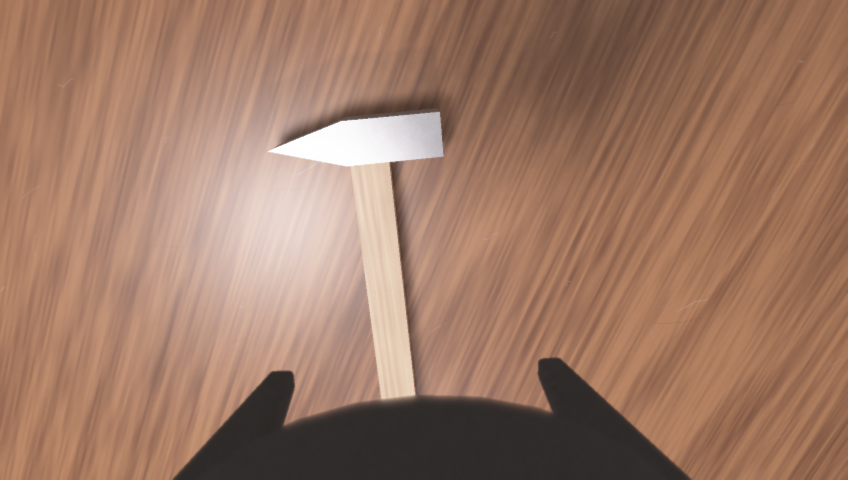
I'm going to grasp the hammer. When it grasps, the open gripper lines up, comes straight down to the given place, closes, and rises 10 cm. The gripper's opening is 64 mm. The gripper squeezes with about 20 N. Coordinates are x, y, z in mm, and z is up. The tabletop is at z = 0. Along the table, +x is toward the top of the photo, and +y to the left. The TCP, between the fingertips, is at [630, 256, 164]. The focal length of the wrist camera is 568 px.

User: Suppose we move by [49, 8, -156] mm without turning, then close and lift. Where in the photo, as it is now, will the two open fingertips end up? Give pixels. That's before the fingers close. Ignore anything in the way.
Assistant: [329, 125] and [458, 120]

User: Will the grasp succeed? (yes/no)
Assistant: no
